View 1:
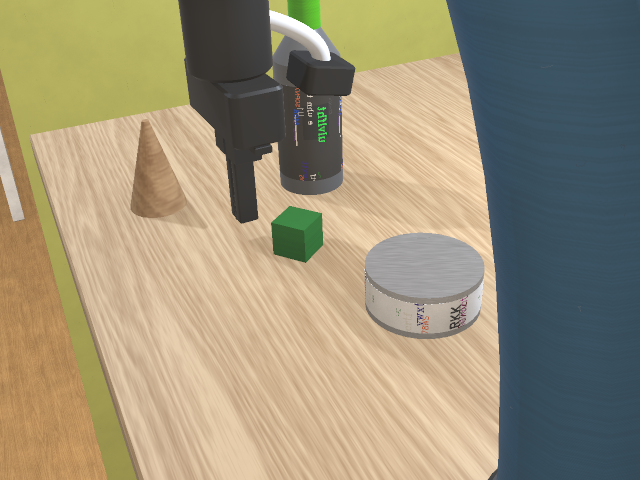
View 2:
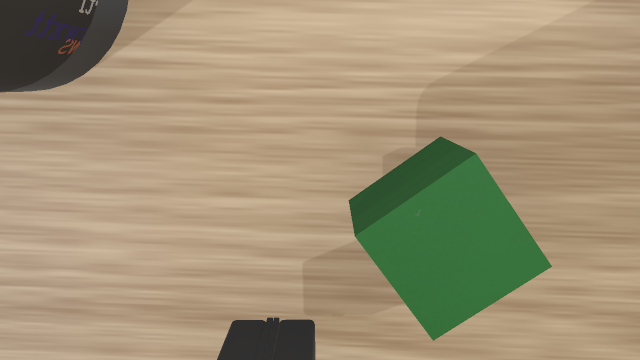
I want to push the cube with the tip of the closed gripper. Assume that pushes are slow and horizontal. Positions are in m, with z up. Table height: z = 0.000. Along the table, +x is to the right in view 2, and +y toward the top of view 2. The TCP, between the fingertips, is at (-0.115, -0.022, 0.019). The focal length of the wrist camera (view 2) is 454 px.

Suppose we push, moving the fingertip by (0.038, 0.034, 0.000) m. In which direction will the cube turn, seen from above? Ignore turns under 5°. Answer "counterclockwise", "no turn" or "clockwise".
clockwise
